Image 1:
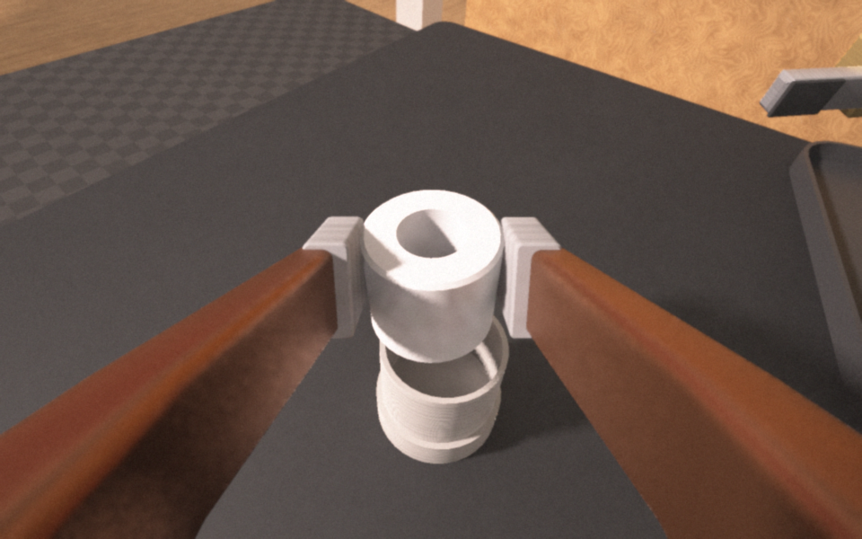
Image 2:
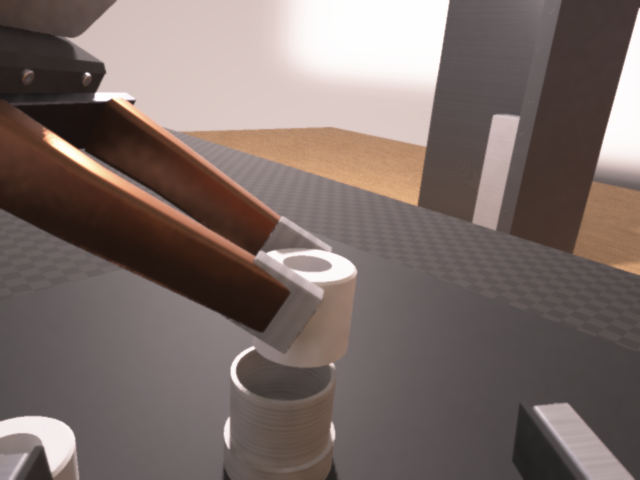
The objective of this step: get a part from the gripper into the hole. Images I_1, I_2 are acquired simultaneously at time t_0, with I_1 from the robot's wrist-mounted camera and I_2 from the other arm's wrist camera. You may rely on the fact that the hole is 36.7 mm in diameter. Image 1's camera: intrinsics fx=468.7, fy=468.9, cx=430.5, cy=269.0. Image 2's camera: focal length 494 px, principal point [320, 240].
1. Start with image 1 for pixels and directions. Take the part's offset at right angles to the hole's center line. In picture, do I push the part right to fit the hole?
Yes

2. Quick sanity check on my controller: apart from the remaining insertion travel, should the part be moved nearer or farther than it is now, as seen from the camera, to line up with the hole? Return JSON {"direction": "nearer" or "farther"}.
{"direction": "nearer"}

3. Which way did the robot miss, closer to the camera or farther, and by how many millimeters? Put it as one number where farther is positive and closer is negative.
+4.5 mm

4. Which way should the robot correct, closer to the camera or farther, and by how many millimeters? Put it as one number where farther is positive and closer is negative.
-4.5 mm

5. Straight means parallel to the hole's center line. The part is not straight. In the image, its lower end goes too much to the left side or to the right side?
right

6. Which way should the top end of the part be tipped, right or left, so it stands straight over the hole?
It should be tipped right.

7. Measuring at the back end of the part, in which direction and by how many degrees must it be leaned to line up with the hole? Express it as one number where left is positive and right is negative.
-3°
